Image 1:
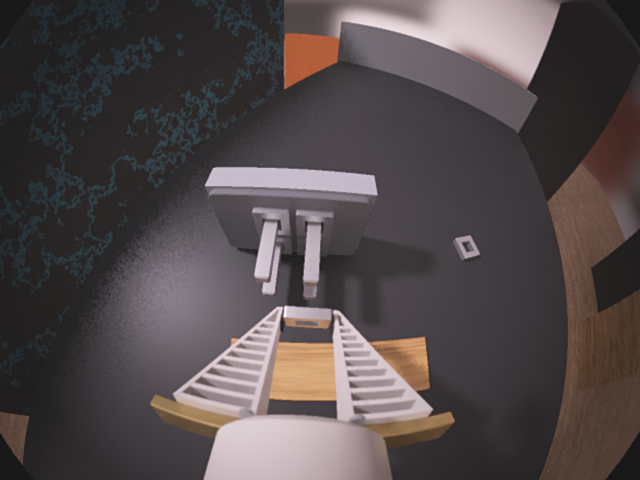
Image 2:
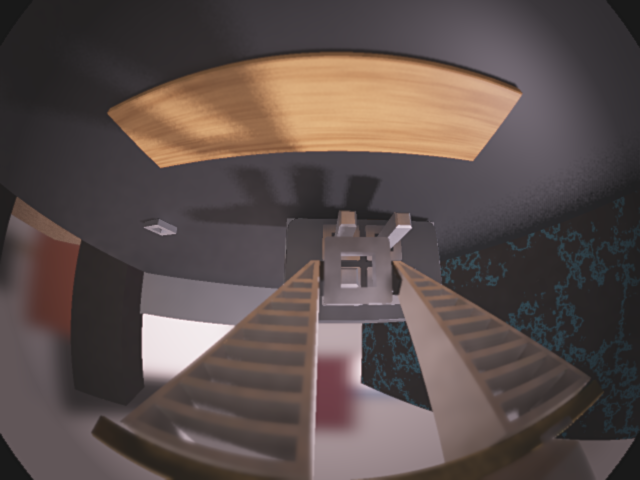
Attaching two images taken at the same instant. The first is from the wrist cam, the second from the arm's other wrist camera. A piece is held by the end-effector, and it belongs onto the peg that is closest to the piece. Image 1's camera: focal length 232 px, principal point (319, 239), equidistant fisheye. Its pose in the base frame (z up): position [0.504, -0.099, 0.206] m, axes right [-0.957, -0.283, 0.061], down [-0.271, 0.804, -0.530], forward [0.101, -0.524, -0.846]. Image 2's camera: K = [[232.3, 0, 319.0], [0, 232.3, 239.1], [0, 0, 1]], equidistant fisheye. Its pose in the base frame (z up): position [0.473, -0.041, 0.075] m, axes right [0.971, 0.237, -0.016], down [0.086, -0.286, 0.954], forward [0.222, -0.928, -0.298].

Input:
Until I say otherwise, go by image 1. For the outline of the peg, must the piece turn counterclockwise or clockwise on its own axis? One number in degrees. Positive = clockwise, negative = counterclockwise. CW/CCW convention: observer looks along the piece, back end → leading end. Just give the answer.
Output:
0
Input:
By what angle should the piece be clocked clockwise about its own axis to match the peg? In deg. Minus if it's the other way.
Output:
0
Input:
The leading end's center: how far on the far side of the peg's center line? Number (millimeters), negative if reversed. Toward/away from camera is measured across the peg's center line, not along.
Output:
-1.0
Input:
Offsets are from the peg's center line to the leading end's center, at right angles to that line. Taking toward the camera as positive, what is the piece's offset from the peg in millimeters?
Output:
1.0 mm
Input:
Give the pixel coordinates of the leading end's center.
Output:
(307, 313)
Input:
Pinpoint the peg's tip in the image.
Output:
(310, 284)
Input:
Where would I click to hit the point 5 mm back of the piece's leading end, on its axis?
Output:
(307, 320)
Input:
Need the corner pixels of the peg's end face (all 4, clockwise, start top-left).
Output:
(305, 281), (316, 282), (315, 286), (305, 285)
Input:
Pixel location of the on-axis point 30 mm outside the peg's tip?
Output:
(308, 327)
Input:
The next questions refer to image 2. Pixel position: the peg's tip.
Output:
(349, 276)
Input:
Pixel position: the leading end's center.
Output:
(356, 272)
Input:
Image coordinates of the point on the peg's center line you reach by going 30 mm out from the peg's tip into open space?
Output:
(357, 265)
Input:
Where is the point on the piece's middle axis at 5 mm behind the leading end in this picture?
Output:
(357, 270)
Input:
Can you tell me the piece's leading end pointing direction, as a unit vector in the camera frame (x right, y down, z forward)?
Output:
[0.01, 0.30, 0.95]
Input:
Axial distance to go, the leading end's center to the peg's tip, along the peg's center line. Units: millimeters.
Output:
20.7 mm
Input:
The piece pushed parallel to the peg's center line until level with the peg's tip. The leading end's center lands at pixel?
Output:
(350, 278)
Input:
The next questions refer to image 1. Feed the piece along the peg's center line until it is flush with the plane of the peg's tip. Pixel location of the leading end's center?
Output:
(309, 283)
